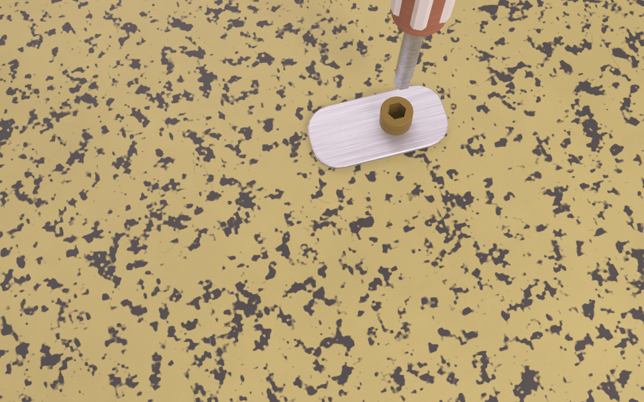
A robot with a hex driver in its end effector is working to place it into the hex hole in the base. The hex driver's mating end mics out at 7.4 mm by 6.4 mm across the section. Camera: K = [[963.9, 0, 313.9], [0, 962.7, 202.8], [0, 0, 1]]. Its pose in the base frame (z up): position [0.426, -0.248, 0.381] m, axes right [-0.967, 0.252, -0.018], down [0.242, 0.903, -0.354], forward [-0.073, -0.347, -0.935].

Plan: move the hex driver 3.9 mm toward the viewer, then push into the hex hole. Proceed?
Not yet. Tilt the hex driver's top 2° to the left and 5° away from the viewer, pivoting on its leading end. Roll it 2° anticlockwise, as seen from its top. Then make that move, and slide it straight in.
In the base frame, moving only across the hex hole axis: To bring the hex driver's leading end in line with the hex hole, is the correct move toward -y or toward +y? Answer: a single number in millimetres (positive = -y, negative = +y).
-3.4
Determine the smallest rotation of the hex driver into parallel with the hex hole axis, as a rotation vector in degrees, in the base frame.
[5, 0, 0]
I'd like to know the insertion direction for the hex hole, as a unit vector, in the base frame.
[0.00, 0.00, -1.00]
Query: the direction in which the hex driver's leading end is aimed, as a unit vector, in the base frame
[0.00, -0.09, -1.00]
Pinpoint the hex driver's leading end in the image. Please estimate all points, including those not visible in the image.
(402,82)
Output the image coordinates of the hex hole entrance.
(396,110)
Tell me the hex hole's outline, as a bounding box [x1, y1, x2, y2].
[387, 102, 406, 119]
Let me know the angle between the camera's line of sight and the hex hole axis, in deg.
26°
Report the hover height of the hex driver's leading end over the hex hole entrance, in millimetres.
18.4 mm
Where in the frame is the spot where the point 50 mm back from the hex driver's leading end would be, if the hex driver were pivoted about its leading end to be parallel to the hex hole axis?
(411,16)
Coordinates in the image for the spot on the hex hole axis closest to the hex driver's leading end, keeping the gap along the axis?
(399,90)
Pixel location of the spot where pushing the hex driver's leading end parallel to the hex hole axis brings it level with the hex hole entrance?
(399,102)
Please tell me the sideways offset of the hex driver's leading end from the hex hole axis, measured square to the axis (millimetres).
3.9 mm
